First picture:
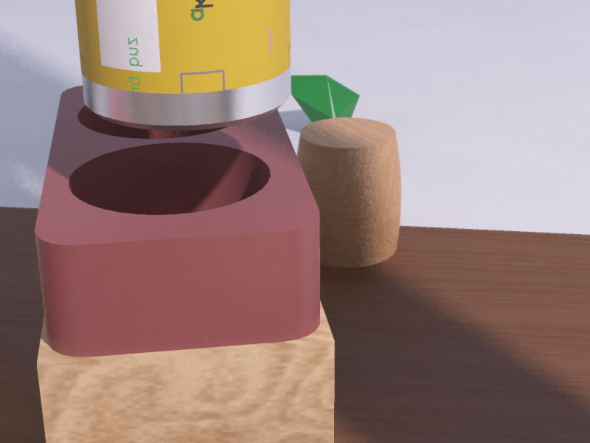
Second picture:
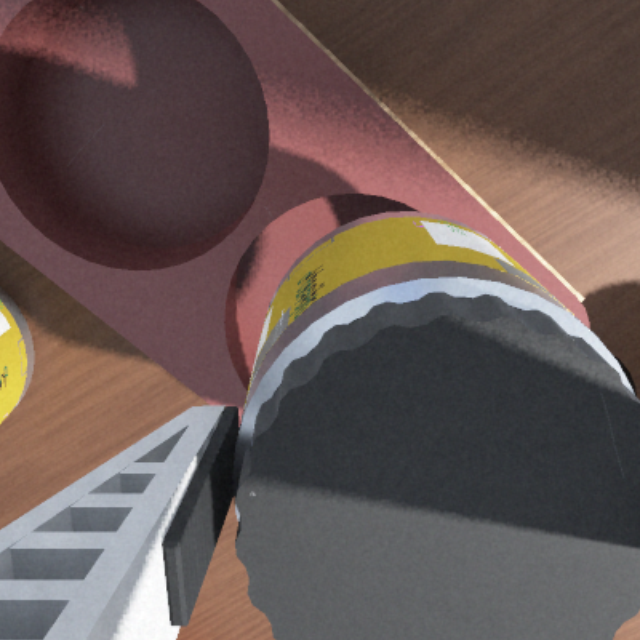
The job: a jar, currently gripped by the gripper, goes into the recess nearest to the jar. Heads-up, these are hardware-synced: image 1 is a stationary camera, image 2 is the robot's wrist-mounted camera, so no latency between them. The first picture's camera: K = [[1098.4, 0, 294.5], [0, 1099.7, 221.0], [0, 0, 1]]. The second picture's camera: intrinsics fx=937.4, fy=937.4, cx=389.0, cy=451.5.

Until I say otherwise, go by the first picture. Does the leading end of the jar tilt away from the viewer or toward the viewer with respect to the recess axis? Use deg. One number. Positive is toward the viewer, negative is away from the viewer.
0

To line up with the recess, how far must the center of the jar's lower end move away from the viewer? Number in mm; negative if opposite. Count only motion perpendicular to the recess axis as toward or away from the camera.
6

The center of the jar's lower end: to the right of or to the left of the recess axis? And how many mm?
Right, 6 mm

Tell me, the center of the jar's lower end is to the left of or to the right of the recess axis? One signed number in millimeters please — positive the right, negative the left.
6
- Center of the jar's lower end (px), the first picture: [188, 100]
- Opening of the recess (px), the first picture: [170, 175]
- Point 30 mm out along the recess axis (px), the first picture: [164, 73]
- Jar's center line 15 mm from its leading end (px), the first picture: [185, 46]
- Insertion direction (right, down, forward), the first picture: [0.01, 0.92, 0.40]
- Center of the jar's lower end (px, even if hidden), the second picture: [402, 353]
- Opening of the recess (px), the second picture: [354, 325]
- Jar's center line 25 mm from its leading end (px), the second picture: [414, 391]
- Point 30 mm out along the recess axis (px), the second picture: [359, 363]
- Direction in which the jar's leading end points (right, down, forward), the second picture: [-0.07, -0.37, 0.93]
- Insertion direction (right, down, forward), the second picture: [-0.07, -0.37, 0.93]
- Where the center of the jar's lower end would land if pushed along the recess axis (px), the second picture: [393, 324]
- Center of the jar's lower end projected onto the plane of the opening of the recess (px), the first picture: [192, 182]
